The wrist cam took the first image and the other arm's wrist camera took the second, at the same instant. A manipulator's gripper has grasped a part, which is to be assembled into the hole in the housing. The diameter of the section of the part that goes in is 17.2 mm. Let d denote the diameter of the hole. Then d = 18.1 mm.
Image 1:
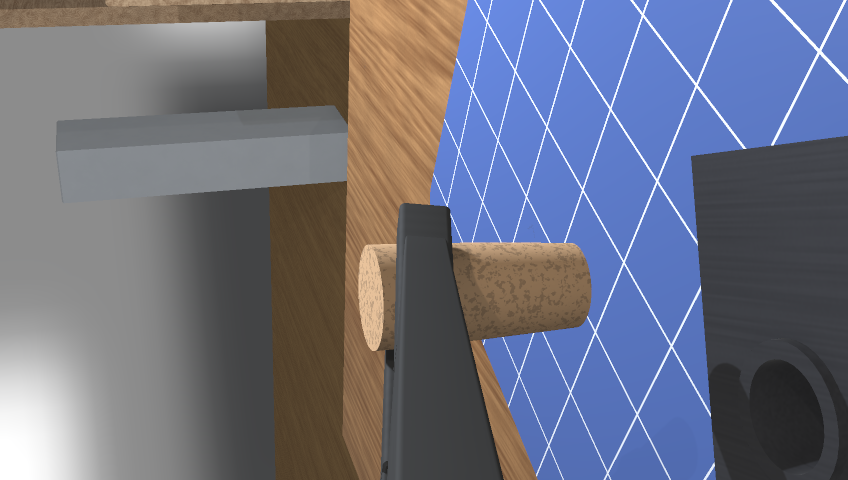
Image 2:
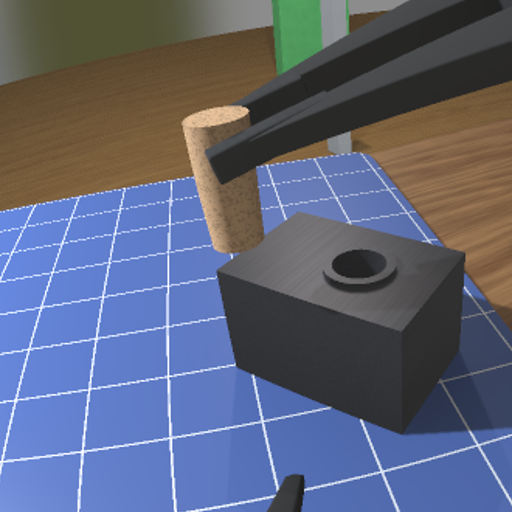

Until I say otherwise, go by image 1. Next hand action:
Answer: Swing the part's tail end 3 deg toward the bottom of the picture, pivoting on its tip. Shift the part 27 mm toward the bottom of the picture and 27 mm to the near side. Then guide it straight in.
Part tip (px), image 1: (572, 285)
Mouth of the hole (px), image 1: (784, 416)
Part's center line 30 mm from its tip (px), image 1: (413, 295)
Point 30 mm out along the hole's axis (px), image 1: (614, 446)
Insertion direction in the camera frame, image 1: [0.95, -0.09, 0.29]
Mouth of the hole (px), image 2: (359, 263)
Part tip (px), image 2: (238, 240)
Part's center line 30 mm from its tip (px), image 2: (220, 143)
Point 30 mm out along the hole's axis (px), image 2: (355, 179)
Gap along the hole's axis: 20 mm
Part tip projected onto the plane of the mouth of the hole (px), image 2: (247, 295)
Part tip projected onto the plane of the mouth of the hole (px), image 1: (667, 273)
